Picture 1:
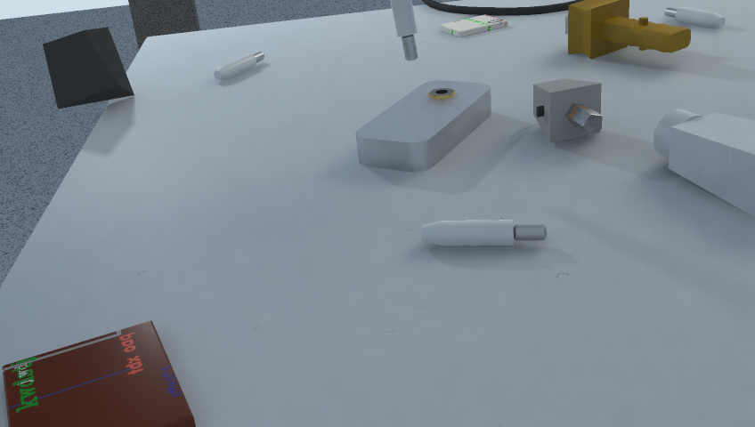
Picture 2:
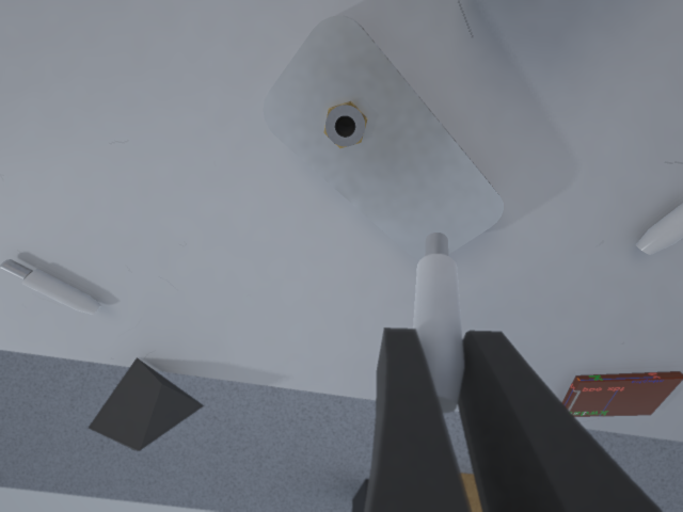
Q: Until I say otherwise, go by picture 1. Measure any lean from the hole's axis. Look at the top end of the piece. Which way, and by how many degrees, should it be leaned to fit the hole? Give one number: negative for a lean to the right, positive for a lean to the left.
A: -6°
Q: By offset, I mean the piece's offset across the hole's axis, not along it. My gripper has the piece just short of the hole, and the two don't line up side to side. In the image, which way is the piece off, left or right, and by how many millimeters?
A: Left, 12.3 mm
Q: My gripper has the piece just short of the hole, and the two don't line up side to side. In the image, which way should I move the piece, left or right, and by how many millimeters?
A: Right, 12.3 mm
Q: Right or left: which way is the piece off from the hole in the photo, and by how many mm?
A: Left, 12.3 mm
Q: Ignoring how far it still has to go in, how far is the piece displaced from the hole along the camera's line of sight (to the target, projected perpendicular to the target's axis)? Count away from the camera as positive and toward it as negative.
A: -29.6 mm
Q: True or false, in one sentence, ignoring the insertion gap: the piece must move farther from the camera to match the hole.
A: True, it must move farther from the camera.
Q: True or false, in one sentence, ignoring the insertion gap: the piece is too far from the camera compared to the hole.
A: False, it is not too far from the camera.
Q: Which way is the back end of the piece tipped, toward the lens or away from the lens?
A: Away from the lens
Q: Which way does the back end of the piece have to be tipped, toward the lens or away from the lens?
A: Toward the lens
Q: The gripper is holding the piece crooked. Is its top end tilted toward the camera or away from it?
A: away
